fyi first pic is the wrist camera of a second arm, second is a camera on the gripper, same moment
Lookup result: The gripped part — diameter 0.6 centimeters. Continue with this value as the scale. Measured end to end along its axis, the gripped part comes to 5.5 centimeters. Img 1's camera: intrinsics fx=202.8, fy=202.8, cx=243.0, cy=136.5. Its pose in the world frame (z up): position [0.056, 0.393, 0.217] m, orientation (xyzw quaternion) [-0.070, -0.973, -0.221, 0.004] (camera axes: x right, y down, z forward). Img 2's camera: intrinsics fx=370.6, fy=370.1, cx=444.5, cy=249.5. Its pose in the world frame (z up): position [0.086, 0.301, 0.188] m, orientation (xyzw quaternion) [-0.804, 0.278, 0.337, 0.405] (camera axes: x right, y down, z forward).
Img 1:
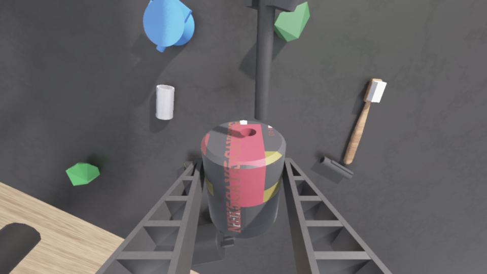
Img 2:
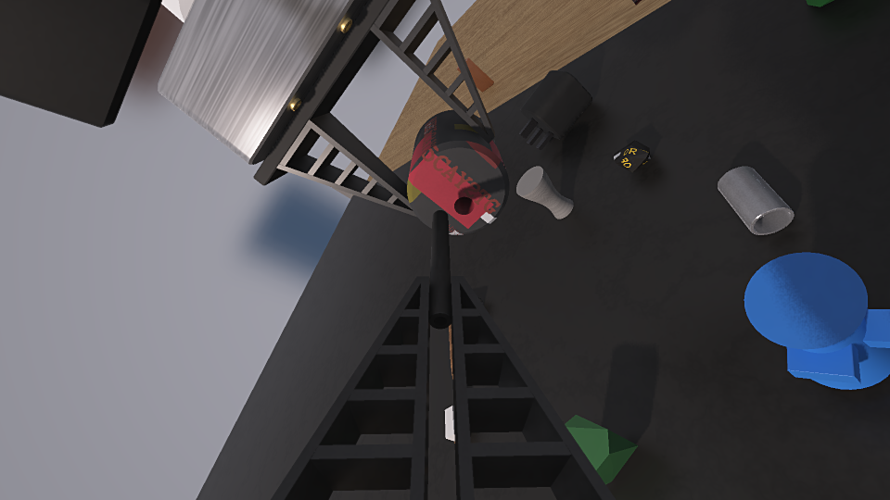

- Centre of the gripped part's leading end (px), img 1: [261, 117]
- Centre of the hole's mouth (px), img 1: [248, 132]
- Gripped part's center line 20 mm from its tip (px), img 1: [263, 71]
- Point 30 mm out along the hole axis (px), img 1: [249, 72]
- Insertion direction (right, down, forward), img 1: [0.00, 0.85, 0.52]
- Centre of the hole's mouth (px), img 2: [464, 206]
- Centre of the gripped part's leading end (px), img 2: [440, 217]
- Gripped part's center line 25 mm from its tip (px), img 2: [440, 254]
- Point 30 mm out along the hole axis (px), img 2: [468, 246]
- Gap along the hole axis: 12 mm
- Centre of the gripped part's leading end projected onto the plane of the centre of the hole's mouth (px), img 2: [440, 202]
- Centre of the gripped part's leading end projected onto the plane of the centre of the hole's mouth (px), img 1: [259, 140]
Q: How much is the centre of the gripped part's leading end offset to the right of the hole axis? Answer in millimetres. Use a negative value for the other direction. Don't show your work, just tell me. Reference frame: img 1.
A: +6
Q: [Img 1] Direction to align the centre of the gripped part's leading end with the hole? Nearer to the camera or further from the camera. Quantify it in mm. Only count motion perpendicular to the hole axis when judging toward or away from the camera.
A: 8 mm further
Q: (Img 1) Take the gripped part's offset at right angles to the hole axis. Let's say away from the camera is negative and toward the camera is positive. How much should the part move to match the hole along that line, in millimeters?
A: -8 mm
